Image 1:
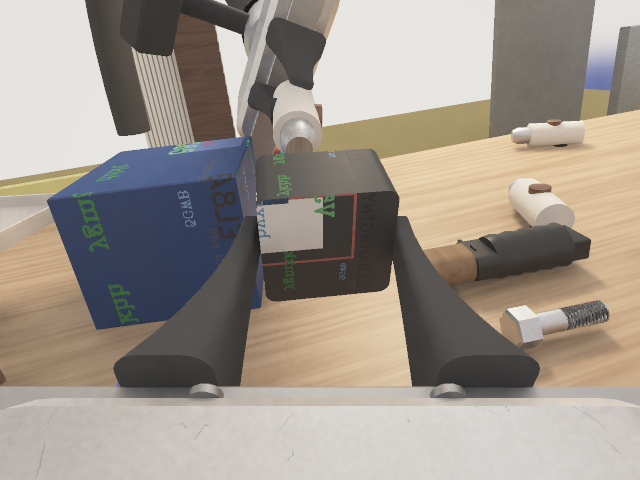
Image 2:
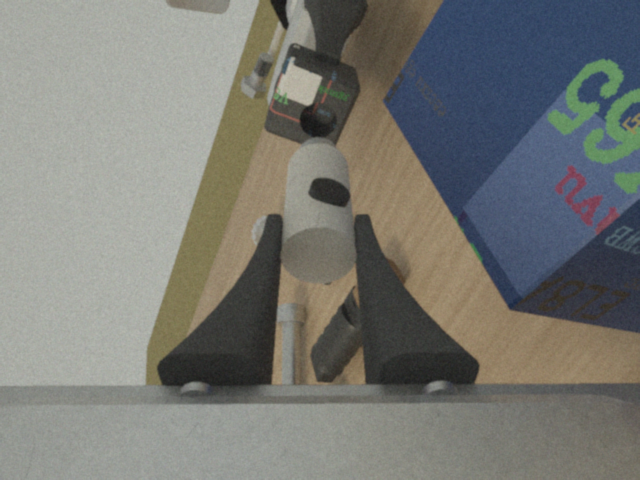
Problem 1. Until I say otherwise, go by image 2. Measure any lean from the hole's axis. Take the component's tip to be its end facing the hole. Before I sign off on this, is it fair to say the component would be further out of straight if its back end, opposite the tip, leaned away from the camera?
Yes
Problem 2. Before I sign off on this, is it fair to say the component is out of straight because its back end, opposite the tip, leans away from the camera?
Yes
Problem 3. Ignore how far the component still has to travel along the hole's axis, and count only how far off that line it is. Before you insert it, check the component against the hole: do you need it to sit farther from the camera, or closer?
Farther
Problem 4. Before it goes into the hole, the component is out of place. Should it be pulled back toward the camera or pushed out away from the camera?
Pushed out
